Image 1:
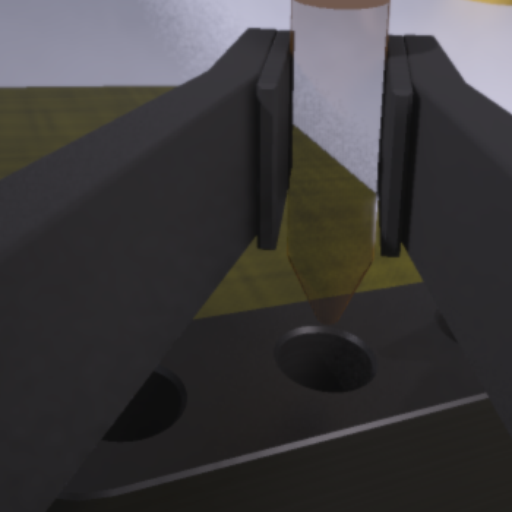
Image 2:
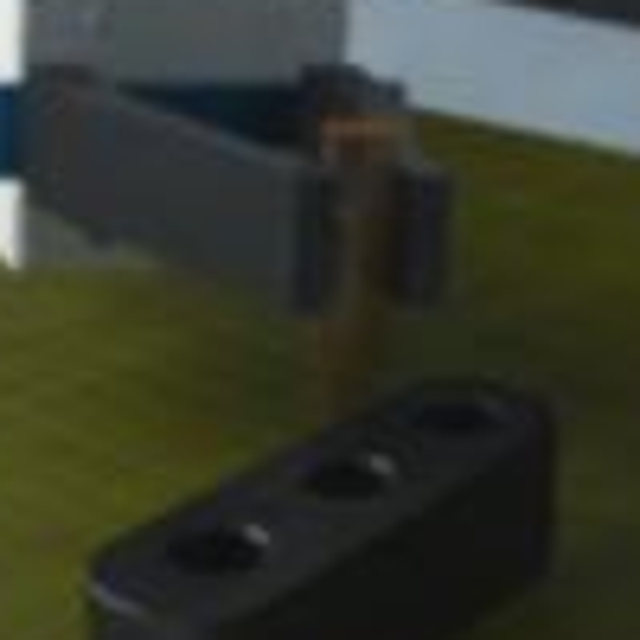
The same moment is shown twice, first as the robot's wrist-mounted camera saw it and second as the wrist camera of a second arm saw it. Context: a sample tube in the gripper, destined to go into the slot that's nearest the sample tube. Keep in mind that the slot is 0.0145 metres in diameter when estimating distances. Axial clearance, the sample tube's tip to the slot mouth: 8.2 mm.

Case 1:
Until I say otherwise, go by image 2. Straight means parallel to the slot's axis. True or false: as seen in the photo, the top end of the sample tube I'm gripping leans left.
False

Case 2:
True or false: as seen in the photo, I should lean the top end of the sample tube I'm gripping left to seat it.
True

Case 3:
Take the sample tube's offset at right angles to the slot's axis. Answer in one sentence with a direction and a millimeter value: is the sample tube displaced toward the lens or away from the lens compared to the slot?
It is displaced 2.5 mm away from the lens.

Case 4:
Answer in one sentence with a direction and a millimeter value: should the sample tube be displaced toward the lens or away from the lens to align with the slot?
It should be displaced 2.5 mm toward the lens.

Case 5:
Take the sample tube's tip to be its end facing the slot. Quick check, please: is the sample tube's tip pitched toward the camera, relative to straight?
Yes
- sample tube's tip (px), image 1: (327, 318)
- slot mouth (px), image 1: (325, 357)
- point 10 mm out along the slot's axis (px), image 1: (334, 299)
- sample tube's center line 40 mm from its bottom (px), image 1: (338, 54)
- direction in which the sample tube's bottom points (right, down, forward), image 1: [-0.02, 0.94, 0.35]
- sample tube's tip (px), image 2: (345, 423)
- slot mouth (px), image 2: (346, 477)
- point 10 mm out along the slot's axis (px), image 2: (346, 420)
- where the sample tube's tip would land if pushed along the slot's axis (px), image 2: (345, 470)
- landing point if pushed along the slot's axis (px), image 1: (320, 366)
